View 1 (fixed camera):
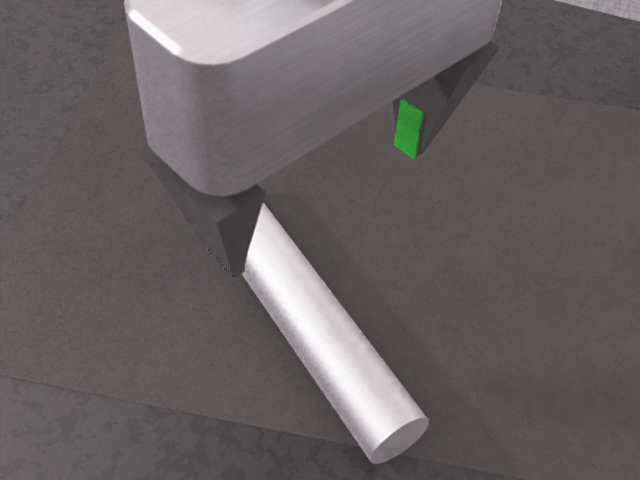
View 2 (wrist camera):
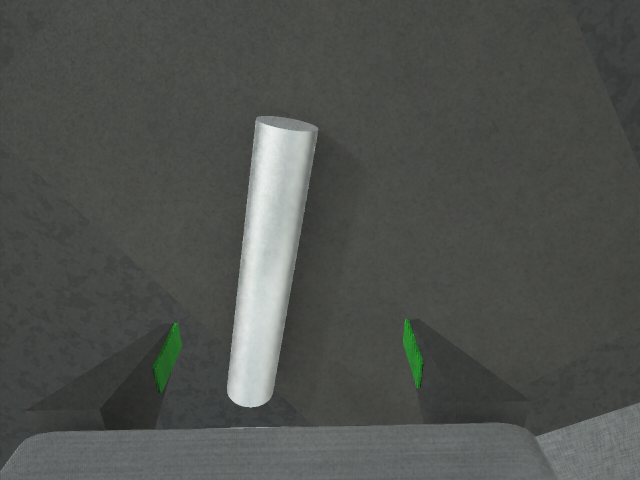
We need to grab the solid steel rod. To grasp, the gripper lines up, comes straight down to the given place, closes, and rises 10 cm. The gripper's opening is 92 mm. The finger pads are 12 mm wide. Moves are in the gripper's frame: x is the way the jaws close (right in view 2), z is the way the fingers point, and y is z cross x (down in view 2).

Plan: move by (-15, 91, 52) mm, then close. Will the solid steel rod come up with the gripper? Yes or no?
No
